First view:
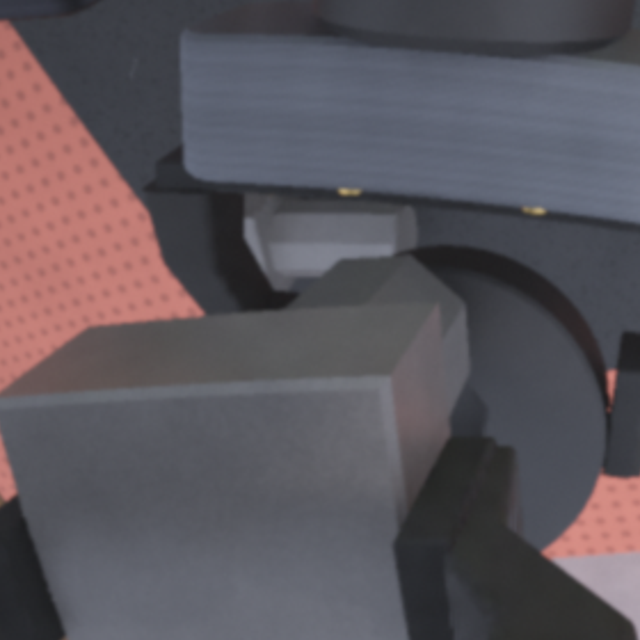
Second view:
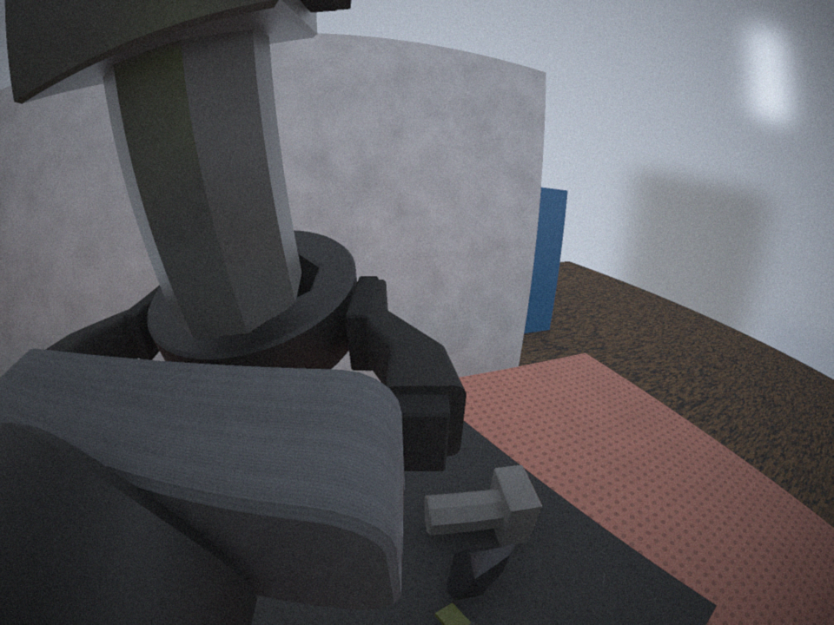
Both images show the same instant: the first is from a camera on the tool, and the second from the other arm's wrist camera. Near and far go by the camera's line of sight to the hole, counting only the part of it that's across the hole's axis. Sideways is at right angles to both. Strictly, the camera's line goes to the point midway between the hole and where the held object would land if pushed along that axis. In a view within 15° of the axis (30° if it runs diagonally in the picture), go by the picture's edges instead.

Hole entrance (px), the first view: (403, 429)
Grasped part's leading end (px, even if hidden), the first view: (384, 337)
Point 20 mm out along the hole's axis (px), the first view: (380, 471)
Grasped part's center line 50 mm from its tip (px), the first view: (304, 450)
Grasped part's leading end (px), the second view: (238, 297)
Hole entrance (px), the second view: (264, 277)
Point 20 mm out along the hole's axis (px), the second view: (250, 220)
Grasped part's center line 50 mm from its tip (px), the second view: (190, 97)
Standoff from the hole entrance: 9 mm
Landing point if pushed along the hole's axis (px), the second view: (247, 324)
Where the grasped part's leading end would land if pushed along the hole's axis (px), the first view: (396, 324)
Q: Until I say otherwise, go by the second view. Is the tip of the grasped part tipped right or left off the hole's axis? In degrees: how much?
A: 0°
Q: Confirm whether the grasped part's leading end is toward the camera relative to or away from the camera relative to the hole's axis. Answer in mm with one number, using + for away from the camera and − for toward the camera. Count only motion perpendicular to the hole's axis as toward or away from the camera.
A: -21
